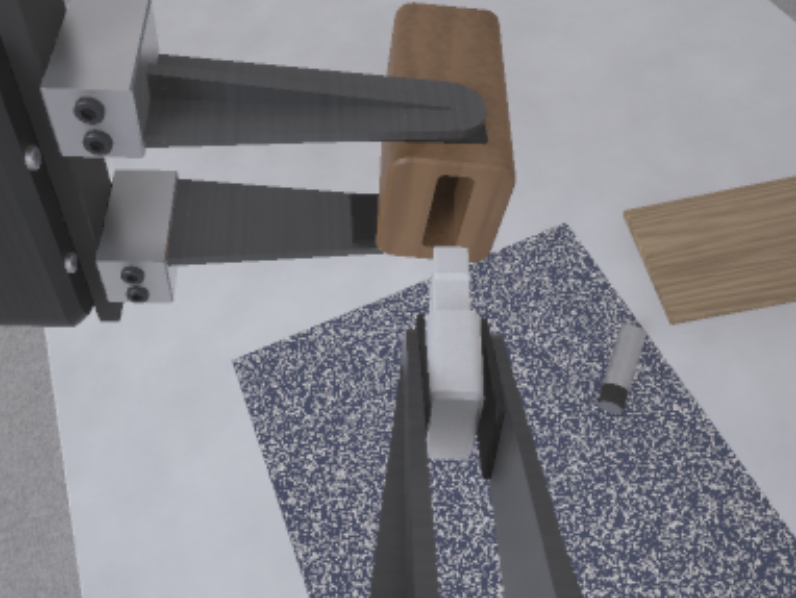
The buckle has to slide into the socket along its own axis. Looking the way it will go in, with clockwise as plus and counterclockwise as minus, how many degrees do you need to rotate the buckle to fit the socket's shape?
+7°
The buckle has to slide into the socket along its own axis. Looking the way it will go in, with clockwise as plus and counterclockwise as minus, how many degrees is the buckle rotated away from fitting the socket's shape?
-7°
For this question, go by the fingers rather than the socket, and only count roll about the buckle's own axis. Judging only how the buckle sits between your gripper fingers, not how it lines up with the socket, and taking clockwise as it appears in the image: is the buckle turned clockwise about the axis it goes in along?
No
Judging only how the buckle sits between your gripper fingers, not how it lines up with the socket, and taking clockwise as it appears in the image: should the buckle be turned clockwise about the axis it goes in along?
Yes
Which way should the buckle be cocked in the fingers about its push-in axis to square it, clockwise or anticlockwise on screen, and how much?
clockwise, 3°
